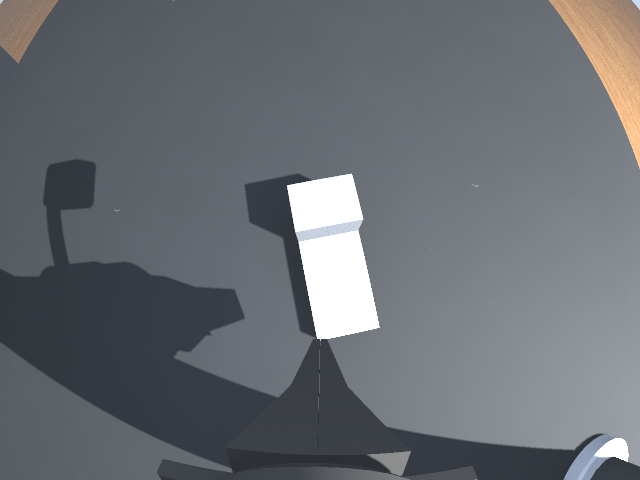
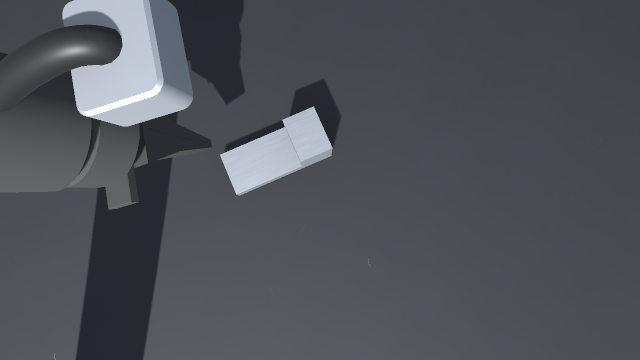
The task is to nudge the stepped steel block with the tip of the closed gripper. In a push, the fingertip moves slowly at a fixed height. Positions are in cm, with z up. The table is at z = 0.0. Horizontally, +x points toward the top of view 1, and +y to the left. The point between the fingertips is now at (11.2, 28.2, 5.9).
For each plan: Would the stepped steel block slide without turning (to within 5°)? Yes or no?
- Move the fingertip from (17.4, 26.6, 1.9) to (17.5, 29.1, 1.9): Yes
